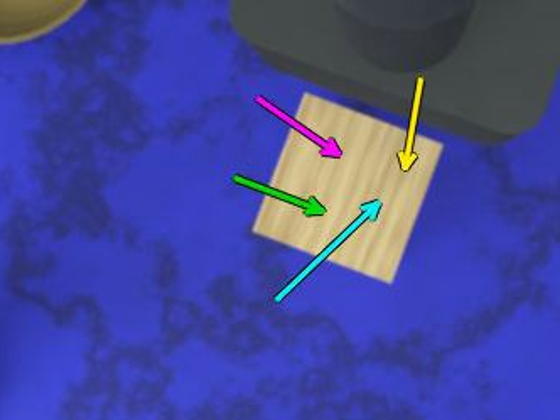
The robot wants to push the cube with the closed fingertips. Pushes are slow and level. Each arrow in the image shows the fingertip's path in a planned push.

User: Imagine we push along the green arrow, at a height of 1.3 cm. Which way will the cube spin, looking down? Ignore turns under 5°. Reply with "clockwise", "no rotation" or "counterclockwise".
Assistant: counterclockwise

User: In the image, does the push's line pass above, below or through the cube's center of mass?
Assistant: Below it

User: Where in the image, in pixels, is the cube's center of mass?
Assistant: [353, 189]

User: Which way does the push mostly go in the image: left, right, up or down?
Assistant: right

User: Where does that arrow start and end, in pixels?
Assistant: From [235, 178] to [321, 210]
